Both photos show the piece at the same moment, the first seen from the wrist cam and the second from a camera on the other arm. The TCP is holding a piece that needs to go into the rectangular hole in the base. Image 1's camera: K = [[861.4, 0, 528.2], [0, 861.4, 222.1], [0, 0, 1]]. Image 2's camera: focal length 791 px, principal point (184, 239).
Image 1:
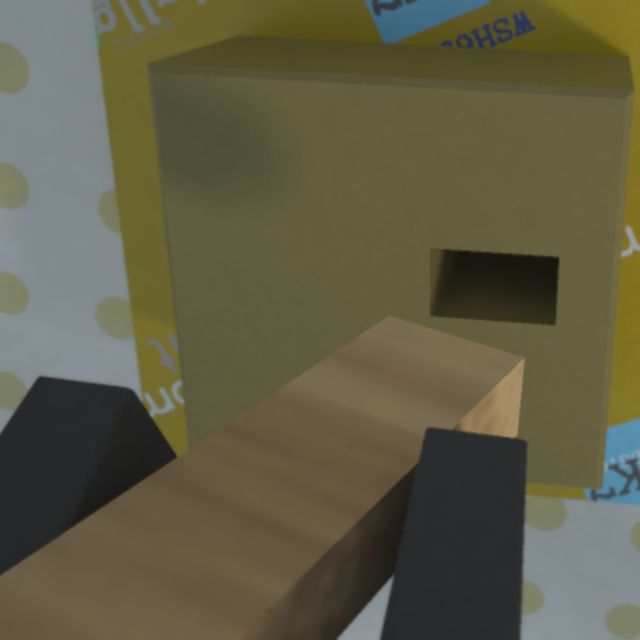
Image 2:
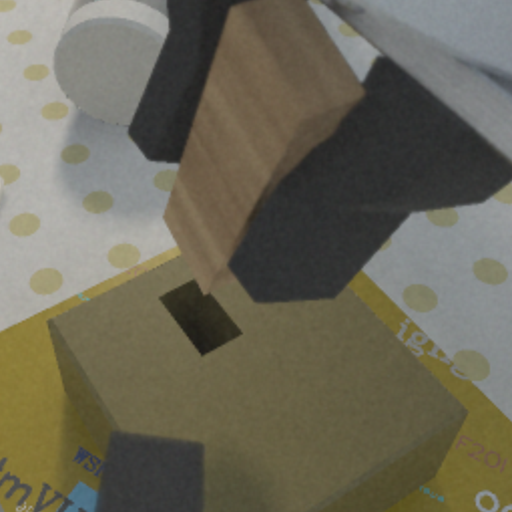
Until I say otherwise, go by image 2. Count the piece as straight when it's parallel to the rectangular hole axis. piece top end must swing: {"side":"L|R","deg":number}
{"side":"L","deg":10}
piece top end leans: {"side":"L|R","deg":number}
{"side":"R","deg":10}
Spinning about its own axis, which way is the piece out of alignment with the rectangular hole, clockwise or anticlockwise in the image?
It's out clockwise.
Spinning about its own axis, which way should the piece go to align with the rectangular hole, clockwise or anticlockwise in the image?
It should go anticlockwise.
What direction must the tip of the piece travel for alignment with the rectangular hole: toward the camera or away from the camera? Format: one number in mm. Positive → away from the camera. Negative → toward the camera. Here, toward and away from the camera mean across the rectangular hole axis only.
1.1
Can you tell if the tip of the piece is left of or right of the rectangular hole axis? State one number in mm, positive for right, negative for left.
1.0
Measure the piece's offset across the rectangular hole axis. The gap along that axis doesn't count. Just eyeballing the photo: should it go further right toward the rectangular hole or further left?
It should go further left.
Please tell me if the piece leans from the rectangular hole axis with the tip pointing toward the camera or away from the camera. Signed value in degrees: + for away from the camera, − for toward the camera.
17
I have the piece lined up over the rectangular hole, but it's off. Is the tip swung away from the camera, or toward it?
Away from the camera.
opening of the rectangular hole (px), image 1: (493, 287)
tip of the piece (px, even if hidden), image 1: (455, 371)
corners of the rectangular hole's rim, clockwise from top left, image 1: (429, 247), (559, 256), (555, 325), (429, 316)
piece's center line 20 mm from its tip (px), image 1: (365, 450)
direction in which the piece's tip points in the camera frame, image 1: [0.42, -0.28, 0.86]
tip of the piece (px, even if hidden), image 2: (204, 247)
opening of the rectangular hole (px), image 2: (199, 315)
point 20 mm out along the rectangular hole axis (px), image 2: (199, 263)
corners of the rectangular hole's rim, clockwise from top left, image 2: (157, 297), (197, 277), (243, 333), (202, 356)
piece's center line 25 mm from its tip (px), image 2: (228, 197)
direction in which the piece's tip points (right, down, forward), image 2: [-0.16, 0.39, 0.91]
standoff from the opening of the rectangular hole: 26.8 mm
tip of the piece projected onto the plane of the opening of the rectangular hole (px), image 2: (204, 319)
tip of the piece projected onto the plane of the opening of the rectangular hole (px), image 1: (484, 288)
